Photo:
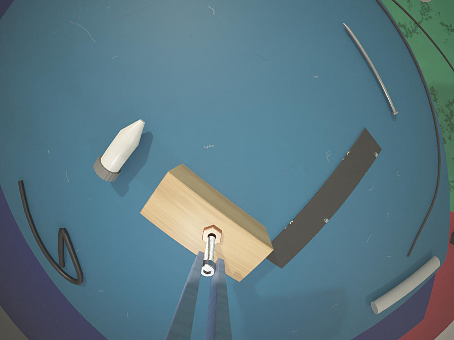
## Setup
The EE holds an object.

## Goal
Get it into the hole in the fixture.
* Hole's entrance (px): [211, 237]
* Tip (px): [211, 239]
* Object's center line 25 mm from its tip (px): [207, 271]
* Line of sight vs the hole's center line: 29 degrees
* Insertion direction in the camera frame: [0.02, -0.16, 0.99]
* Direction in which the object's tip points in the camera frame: [0.00, -0.20, 0.98]
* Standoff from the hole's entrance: 0.2 mm
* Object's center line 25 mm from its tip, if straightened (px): [205, 269]
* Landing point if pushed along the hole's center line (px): [211, 238]
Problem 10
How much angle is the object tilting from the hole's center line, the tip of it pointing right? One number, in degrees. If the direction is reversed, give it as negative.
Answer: -1
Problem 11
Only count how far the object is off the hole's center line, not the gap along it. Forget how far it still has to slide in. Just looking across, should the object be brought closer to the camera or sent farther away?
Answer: closer
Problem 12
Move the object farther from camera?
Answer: No
